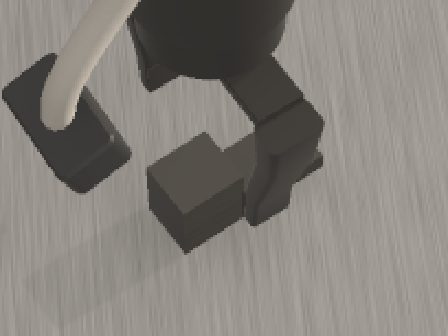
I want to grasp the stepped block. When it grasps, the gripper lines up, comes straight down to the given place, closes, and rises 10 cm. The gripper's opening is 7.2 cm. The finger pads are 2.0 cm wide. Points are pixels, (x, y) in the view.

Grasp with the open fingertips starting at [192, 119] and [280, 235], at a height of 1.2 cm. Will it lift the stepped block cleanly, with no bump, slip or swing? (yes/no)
yes
